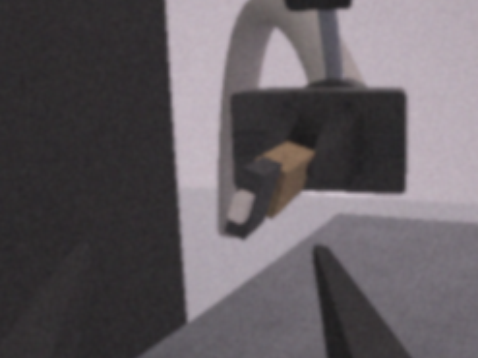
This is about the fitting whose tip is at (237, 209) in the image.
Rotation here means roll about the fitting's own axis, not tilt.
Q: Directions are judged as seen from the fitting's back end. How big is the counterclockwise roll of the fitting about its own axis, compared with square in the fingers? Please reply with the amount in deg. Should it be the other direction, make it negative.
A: 19

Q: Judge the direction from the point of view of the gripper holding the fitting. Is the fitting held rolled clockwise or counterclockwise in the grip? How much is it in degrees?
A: Counterclockwise, 19 degrees
